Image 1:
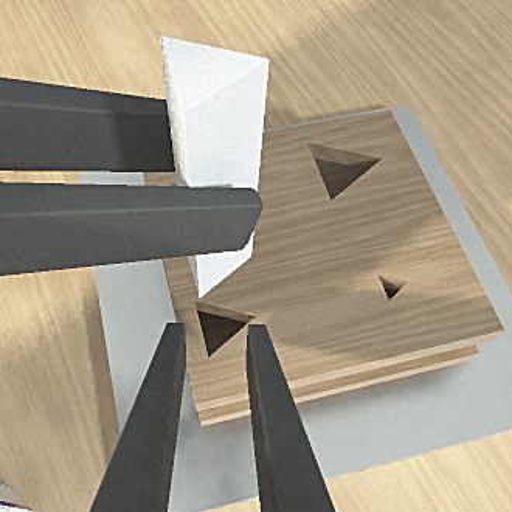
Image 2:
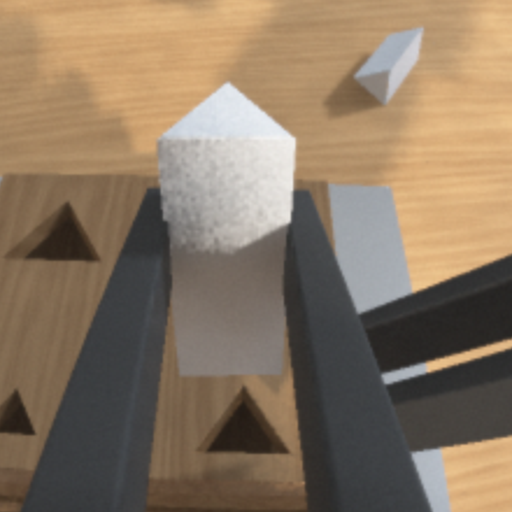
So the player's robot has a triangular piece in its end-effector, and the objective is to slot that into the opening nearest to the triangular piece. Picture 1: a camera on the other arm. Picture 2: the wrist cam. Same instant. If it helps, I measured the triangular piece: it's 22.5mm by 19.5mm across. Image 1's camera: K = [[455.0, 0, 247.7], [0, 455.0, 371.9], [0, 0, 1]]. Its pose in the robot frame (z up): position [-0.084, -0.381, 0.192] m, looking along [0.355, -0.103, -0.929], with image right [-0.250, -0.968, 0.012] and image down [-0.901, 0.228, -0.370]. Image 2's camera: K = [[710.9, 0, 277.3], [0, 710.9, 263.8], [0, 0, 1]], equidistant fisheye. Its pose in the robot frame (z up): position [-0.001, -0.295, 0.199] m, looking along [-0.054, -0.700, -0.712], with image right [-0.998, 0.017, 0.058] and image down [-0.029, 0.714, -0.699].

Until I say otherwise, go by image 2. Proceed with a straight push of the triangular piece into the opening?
No. Swing the triangular piece's tail end 3° closer to the camera, pivoting on its bottom. Move the triangular piece 3.4 mm right. Then slide it straight in.
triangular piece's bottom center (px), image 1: [211, 265]
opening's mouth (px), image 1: [219, 323]
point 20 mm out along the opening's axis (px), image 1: [216, 296]
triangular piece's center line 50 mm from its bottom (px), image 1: [206, 120]
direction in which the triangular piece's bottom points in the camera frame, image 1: [-0.05, 0.40, 0.91]
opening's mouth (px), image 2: [242, 429]
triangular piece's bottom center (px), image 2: [230, 353]
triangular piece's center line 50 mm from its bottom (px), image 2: [227, 171]
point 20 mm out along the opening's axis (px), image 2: [244, 386]
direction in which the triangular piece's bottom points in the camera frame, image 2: [-0.03, 0.73, 0.68]
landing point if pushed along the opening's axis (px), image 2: [229, 429]
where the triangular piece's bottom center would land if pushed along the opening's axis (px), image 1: [217, 316]

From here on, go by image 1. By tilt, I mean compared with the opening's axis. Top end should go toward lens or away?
toward
